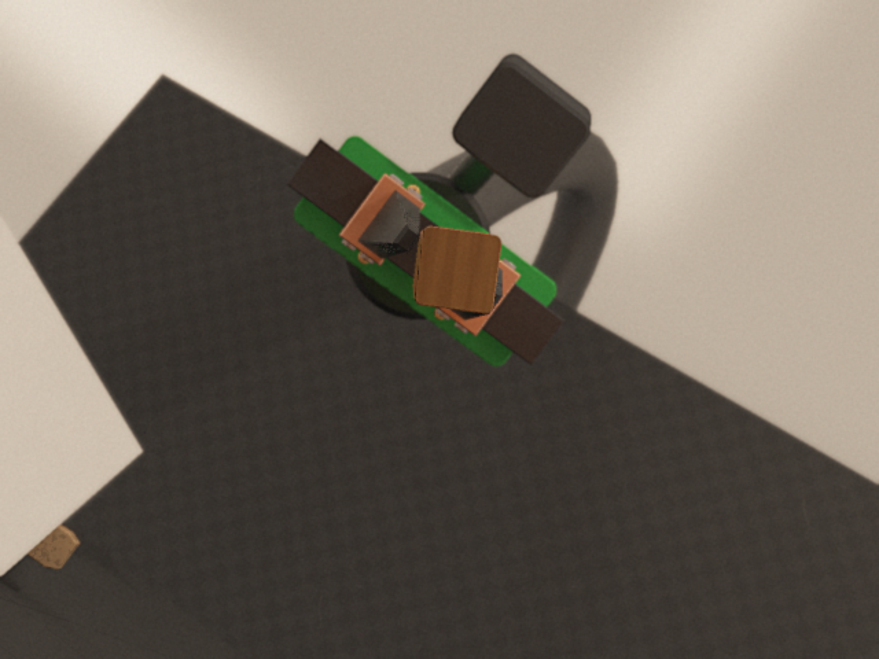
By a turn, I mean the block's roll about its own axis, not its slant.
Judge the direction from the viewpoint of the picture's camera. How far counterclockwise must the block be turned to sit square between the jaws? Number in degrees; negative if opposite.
-29
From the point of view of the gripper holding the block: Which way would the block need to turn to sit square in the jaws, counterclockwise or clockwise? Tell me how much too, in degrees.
counterclockwise, 29 degrees
